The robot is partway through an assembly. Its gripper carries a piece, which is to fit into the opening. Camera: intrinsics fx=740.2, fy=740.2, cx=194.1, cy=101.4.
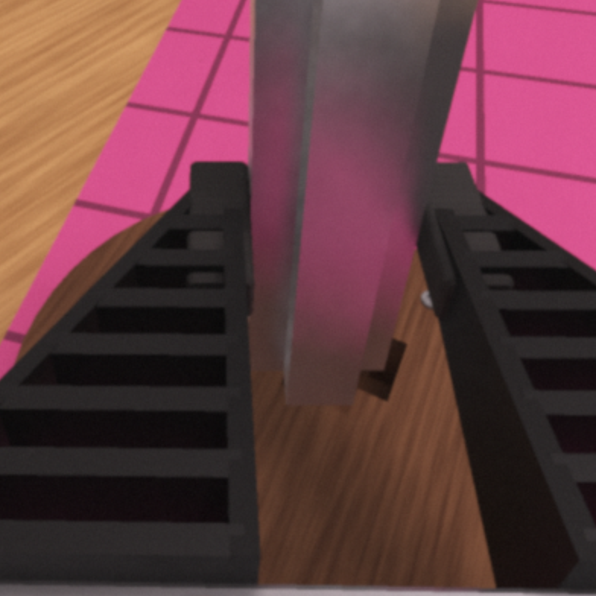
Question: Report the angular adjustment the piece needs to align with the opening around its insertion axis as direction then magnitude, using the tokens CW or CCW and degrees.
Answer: CW 27

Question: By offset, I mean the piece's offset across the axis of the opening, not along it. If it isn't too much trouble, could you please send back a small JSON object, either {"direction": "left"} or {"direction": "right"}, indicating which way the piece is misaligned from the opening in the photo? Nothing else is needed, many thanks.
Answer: {"direction": "left"}

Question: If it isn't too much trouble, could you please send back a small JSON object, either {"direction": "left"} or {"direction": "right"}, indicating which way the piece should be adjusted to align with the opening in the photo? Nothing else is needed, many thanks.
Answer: {"direction": "right"}

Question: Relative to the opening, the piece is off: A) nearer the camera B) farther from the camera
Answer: A

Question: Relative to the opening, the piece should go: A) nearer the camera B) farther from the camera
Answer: B
